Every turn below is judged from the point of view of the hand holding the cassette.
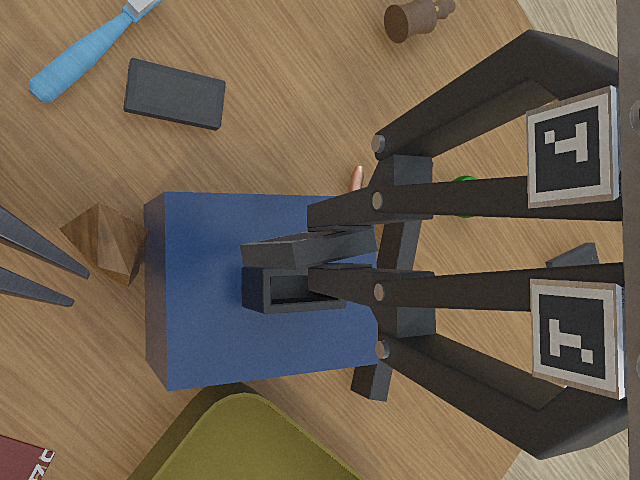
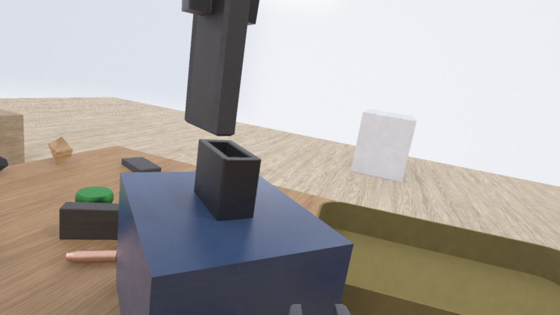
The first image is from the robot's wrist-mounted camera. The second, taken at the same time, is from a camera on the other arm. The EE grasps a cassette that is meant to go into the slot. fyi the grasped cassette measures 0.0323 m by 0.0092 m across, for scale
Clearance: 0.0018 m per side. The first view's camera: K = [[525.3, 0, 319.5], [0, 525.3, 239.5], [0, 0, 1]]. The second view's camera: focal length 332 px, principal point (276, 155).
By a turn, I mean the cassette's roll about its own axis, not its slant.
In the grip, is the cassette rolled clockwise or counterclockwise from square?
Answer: counterclockwise
